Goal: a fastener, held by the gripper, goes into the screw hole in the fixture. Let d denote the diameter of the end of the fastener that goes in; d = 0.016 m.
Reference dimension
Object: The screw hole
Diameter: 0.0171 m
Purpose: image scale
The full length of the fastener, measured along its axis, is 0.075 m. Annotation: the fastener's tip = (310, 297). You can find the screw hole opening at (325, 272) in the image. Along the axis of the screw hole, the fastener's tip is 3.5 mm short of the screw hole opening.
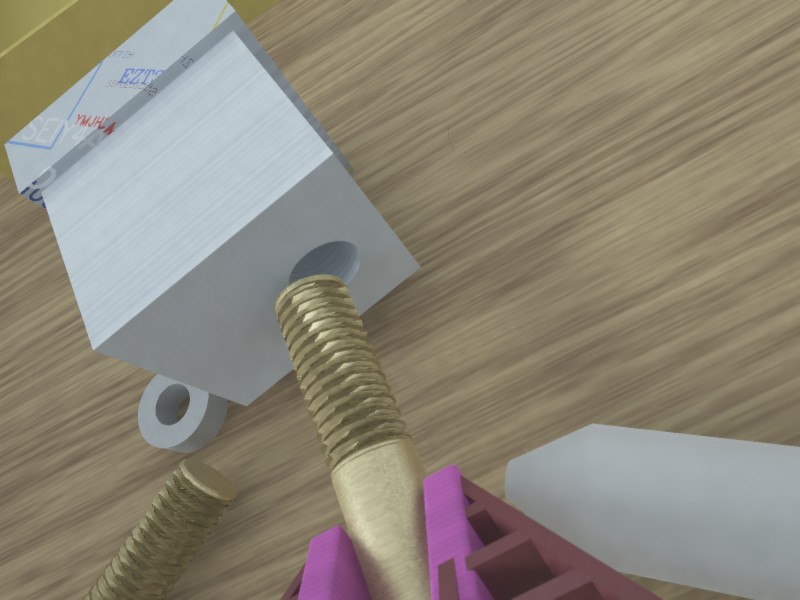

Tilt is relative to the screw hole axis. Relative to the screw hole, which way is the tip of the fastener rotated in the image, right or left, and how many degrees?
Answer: Right, 9 degrees
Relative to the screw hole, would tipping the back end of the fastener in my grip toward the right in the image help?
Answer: Yes
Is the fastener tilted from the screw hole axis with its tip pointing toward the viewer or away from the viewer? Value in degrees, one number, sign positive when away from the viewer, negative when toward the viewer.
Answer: -1
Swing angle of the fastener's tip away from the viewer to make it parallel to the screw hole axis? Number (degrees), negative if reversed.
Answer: +1
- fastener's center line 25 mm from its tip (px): (350, 402)
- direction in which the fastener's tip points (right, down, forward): [-0.38, -0.78, 0.51]
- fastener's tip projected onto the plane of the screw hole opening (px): (303, 285)
